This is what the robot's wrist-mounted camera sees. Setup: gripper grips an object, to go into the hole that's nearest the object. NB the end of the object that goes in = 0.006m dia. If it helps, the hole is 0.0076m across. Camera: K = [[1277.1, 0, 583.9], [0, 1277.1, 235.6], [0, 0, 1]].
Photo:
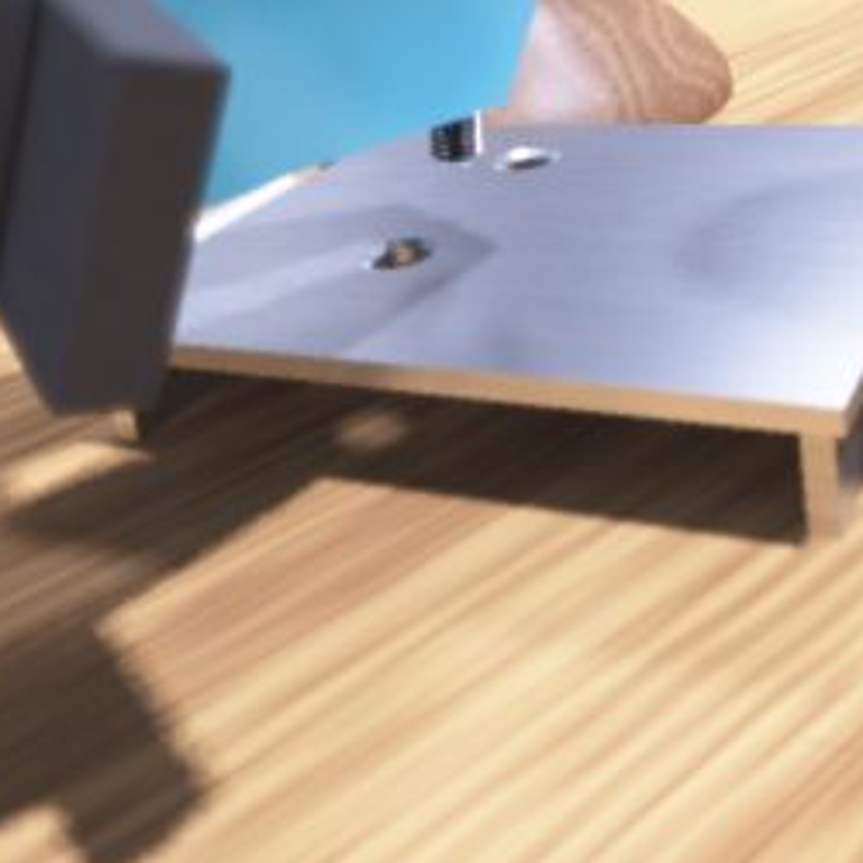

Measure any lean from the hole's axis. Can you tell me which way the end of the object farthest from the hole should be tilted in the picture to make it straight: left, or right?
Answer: Left
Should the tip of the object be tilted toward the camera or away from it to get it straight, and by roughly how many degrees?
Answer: Toward the camera, 12°
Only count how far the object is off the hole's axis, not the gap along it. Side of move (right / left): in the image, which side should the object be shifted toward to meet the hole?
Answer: Left
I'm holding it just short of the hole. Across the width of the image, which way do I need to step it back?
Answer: To the left.
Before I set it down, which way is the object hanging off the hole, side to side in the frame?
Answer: Right
